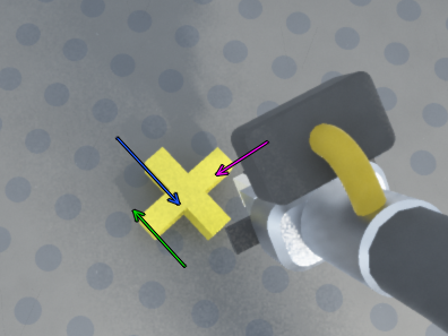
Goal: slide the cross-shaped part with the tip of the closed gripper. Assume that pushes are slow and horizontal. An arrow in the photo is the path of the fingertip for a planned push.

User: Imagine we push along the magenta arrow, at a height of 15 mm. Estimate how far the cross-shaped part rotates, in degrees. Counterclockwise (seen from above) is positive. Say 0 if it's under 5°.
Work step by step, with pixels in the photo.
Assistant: The push goes from (267, 142) to (217, 174).
In the photo, it goes mostly left.
The center of mass is at (185, 194).
The push's line passes through the center of mass.
Pushing left, through the center of mass, slides it with almost no turn.
Answer: 0
